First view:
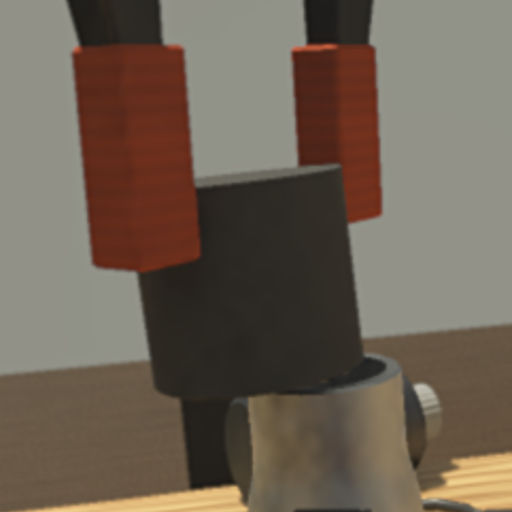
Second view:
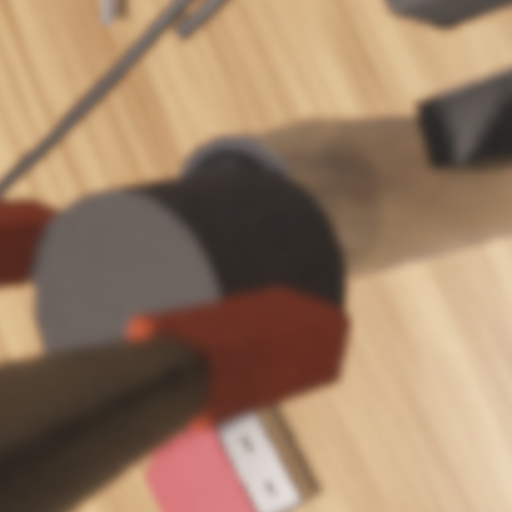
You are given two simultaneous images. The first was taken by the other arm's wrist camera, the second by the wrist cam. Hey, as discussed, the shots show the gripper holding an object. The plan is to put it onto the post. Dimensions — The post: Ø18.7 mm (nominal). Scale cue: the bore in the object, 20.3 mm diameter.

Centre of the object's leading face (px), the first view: (260, 371)
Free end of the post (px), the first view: (323, 370)
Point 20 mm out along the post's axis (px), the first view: (310, 205)
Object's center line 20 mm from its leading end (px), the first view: (238, 205)
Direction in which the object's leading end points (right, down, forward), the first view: [0.11, 0.98, 0.17]
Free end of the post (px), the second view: (230, 215)
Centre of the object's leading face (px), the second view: (255, 274)
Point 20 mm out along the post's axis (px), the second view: (116, 232)
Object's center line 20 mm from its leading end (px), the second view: (141, 309)
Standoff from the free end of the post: 0.7 mm
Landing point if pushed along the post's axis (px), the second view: (258, 273)
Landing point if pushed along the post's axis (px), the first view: (261, 377)
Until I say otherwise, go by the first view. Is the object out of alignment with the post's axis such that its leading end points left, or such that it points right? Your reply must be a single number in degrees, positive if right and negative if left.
2
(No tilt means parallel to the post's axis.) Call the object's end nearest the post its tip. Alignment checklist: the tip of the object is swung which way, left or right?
right
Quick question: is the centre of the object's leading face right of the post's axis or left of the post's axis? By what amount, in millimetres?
Left, 7.5 mm
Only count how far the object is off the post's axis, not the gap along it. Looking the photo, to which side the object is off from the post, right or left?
Left
